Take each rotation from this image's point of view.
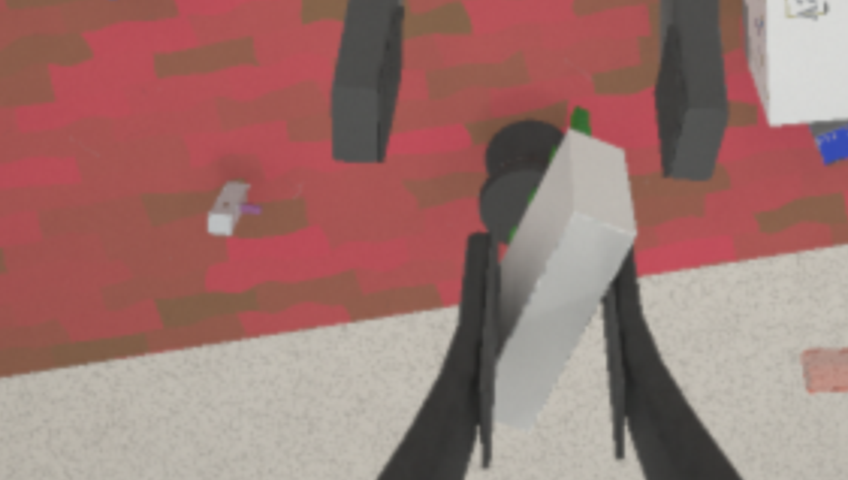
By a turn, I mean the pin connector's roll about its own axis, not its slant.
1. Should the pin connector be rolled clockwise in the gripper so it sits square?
No
